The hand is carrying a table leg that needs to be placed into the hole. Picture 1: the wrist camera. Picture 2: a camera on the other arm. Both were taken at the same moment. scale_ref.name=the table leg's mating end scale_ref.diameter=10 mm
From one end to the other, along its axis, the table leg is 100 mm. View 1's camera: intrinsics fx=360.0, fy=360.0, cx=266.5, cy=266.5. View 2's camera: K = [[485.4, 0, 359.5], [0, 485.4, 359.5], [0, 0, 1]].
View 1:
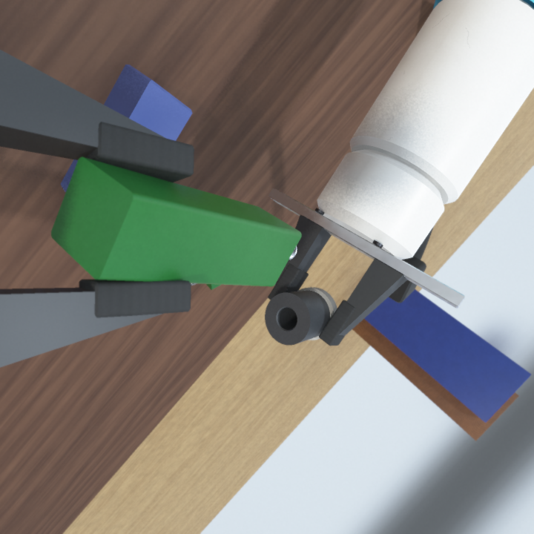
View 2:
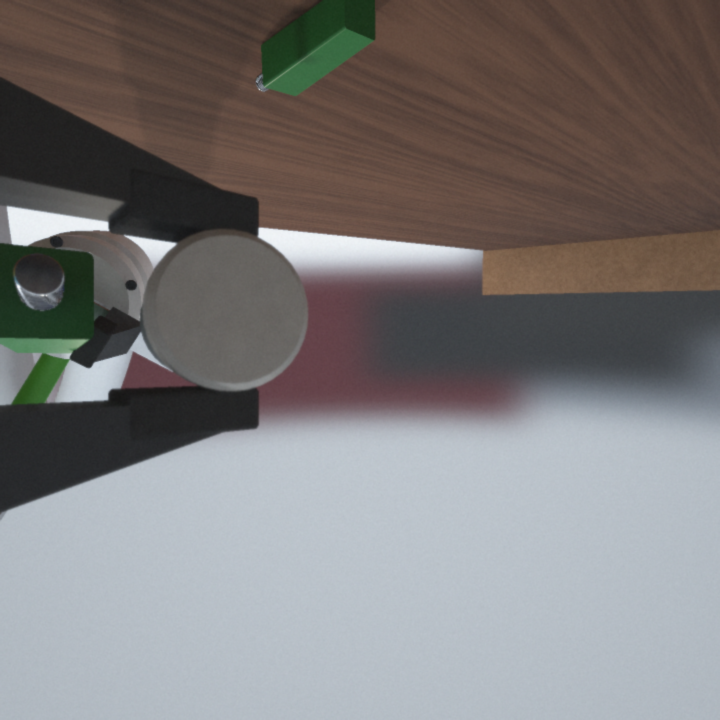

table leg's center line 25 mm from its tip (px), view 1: (260, 245)
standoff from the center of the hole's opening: 12.9 mm
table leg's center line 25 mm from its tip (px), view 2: (41, 294)
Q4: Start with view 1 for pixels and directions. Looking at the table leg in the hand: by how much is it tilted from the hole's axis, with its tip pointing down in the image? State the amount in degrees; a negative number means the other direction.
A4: 1
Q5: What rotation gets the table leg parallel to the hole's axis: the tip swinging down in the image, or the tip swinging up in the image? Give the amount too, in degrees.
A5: up, 1 degree
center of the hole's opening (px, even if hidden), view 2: (200, 322)
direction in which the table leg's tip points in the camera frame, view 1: [0.47, 0.03, 0.88]
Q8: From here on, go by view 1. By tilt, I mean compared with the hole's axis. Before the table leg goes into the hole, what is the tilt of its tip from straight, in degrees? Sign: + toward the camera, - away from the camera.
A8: -5°
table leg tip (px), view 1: (287, 249)
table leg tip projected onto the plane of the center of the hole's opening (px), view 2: (33, 264)
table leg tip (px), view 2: (39, 274)
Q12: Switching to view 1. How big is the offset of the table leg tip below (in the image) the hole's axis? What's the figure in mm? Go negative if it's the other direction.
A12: -32.6
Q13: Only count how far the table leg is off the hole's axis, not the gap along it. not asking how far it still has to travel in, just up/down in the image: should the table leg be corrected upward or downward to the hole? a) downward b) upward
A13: a
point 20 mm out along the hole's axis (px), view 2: (185, 327)
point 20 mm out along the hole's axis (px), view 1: (264, 323)
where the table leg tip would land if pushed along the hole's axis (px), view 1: (300, 251)
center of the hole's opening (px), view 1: (286, 318)
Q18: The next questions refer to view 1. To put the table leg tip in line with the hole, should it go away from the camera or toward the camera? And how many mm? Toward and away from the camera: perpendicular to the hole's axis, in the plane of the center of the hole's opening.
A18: away, 10.8 mm
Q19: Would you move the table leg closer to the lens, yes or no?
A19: No
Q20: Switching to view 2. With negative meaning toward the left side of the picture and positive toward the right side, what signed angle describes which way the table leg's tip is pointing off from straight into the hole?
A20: +4°
